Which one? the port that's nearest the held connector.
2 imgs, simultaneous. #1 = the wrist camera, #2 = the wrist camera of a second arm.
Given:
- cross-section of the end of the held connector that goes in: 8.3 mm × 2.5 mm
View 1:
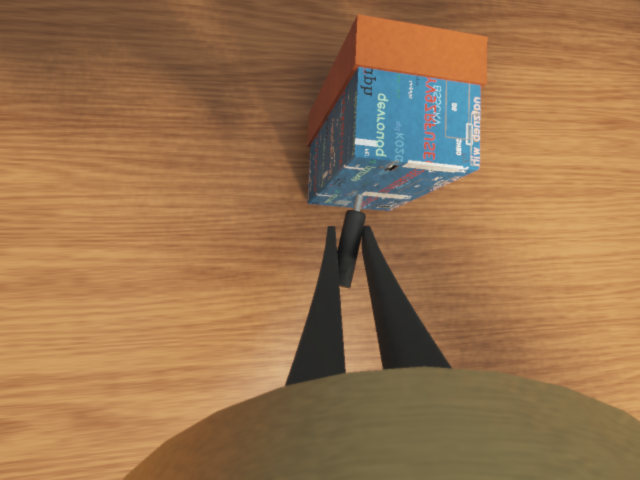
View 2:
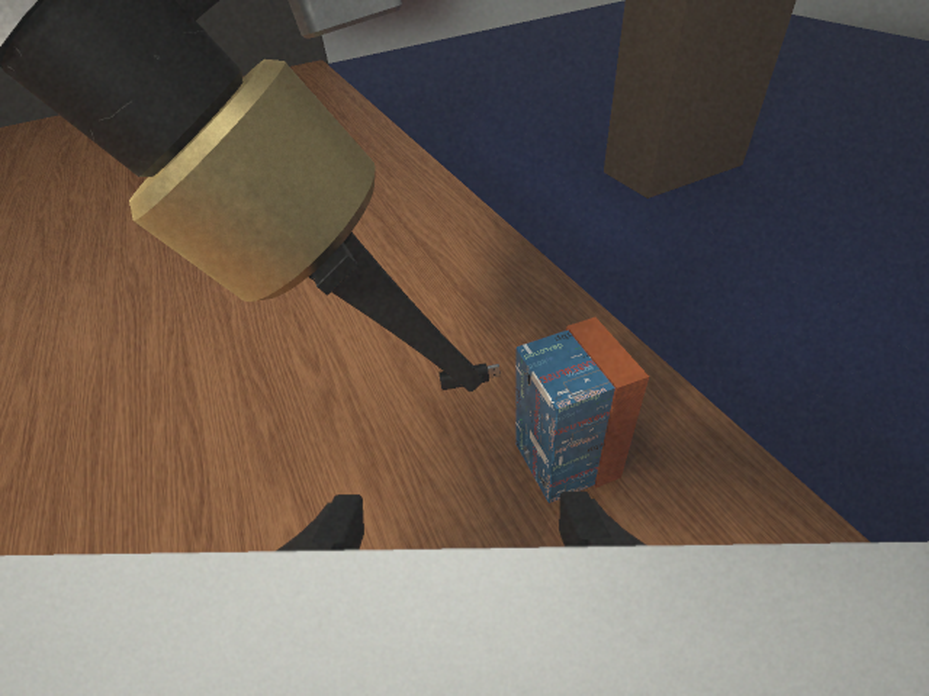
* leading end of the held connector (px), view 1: [359, 196]
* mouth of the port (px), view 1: [391, 167]
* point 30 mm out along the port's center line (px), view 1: [388, 243]
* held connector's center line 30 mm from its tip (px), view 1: [343, 272]
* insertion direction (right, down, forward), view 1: [0.05, -0.99, 0.11]
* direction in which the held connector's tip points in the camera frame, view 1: [0.22, -0.97, 0.14]
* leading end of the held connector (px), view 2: [499, 369]
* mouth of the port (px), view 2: [528, 379]
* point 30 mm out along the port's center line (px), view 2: [480, 395]
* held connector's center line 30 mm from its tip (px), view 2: [448, 379]
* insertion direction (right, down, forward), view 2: [0.93, -0.30, 0.21]
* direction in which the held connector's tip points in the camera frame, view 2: [0.98, -0.19, 0.09]
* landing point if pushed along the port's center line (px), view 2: [519, 363]
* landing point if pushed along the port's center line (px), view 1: [360, 163]
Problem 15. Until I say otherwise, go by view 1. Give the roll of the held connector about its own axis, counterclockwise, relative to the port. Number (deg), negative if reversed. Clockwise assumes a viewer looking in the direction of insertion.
12
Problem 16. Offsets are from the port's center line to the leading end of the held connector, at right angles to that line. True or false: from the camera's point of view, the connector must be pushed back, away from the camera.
True
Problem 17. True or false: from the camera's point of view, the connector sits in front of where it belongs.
True
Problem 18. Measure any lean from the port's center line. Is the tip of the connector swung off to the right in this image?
Yes.
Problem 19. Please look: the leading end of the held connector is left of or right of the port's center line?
left
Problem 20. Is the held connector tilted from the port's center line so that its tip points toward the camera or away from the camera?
away
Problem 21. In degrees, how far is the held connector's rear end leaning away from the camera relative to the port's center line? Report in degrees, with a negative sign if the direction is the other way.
-3
